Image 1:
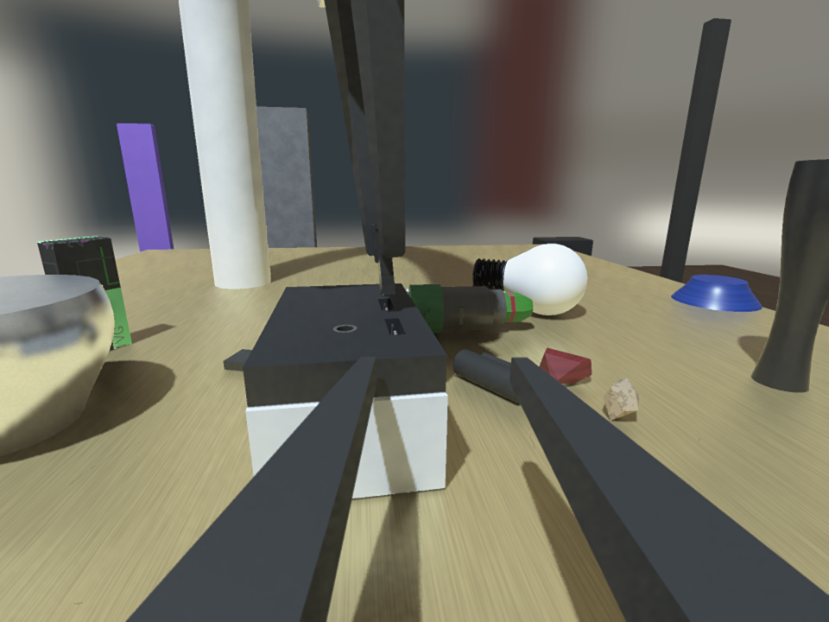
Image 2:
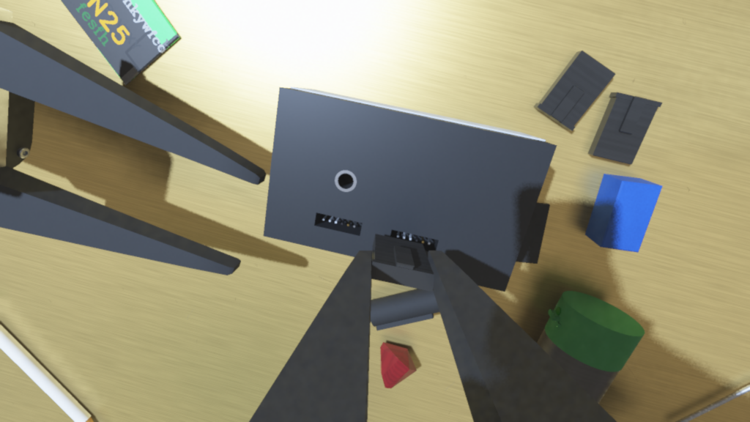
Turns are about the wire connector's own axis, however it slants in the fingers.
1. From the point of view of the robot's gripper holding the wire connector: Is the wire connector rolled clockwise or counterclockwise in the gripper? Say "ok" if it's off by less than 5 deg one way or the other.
clockwise
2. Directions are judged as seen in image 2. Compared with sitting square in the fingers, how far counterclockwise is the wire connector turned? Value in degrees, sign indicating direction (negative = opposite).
-13
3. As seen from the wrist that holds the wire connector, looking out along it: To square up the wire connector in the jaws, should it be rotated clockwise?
no
